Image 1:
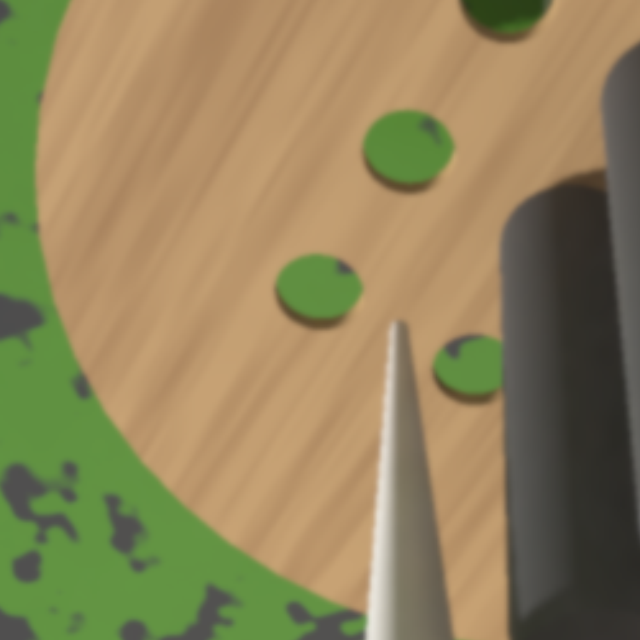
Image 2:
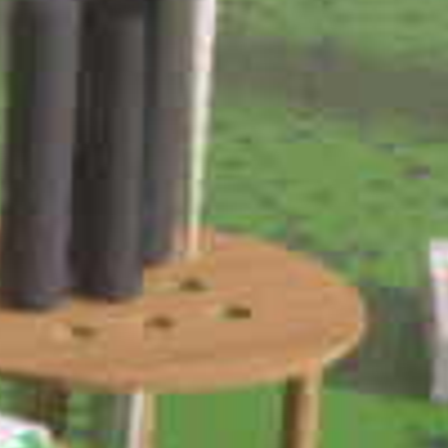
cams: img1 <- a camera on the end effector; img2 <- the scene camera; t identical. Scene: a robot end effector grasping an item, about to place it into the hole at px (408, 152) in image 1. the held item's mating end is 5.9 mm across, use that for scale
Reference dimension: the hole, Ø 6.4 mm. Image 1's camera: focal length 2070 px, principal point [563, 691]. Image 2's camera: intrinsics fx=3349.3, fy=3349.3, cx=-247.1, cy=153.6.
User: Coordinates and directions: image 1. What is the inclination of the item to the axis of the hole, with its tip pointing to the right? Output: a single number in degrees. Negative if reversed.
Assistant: -2.4
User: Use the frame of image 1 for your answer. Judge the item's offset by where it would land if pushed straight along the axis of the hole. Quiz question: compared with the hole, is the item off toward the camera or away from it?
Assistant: Away from it
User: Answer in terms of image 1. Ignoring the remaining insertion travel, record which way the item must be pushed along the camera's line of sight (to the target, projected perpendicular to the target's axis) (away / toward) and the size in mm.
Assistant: Toward, 9 mm
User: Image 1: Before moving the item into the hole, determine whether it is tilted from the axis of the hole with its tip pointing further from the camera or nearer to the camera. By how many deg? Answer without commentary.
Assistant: further, 0.5°
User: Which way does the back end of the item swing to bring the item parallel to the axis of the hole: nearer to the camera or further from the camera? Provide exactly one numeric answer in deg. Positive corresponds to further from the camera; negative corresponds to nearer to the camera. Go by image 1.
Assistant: 0.5
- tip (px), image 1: [399, 327]
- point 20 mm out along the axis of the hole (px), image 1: [401, 316]
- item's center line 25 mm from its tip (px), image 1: [408, 561]
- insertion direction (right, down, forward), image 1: [-0.03, -0.69, 0.73]
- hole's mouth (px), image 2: [153, 322]
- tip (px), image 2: [189, 256]
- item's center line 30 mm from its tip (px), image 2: [193, 54]
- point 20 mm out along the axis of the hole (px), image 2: [161, 188]
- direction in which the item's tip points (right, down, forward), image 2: [0.01, 0.97, 0.26]
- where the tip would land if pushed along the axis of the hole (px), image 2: [186, 307]
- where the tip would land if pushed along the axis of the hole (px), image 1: [402, 265]
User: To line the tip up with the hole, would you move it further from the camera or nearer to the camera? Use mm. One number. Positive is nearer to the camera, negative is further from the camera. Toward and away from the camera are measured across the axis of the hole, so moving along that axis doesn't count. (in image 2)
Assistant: 8
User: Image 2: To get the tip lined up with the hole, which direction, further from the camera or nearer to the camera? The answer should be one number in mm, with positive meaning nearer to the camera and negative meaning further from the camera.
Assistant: 8
